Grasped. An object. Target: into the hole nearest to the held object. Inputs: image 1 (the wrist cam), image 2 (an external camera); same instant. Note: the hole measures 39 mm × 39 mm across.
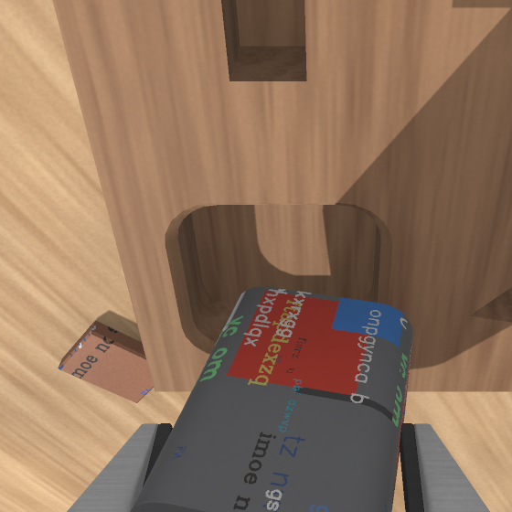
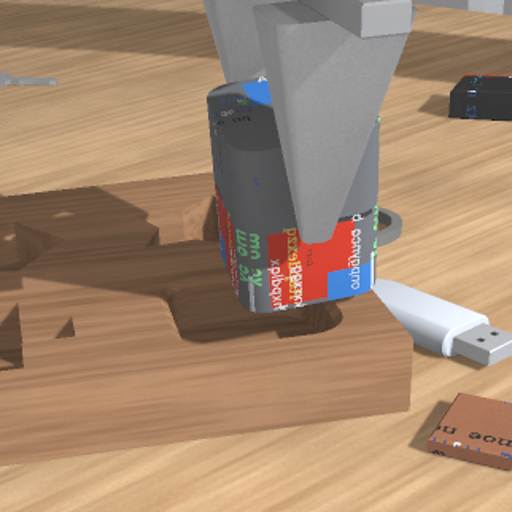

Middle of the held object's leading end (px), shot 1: [322, 360]
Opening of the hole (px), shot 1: [281, 288]
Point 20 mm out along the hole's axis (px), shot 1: [274, 370]
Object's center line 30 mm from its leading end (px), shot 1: [283, 492]
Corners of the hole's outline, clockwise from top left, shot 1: [169, 211], [383, 211], [375, 353], [196, 353]
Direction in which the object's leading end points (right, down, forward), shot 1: [0.21, -0.50, 0.84]
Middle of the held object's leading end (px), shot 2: [295, 265]
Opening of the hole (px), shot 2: [247, 304]
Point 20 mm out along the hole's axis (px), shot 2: [245, 231]
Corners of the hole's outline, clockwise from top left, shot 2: [162, 284], [301, 266], [343, 326], [186, 346]
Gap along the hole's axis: 5.7 mm
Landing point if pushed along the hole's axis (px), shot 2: [295, 284]
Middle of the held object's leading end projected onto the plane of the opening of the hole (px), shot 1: [323, 339]

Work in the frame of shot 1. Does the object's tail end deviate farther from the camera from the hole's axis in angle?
No

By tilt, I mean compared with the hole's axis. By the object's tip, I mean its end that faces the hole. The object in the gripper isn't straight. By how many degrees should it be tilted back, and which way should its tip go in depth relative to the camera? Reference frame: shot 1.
4°, tip toward the camera

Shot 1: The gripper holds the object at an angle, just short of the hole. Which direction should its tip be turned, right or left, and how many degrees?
Left, 12 degrees

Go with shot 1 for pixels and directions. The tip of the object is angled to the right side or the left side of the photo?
It is angled to the right side.

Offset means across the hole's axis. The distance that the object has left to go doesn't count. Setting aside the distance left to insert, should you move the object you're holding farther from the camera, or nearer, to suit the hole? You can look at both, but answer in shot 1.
Nearer

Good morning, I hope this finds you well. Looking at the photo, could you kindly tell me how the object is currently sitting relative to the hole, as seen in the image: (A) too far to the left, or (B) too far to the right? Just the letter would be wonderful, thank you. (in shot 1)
B

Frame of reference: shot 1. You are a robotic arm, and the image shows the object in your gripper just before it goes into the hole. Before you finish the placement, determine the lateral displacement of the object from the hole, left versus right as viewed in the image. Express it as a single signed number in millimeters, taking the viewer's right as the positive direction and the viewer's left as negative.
+9.1 mm

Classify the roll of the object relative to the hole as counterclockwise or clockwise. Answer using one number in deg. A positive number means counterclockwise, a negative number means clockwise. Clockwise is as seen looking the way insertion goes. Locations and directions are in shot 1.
0
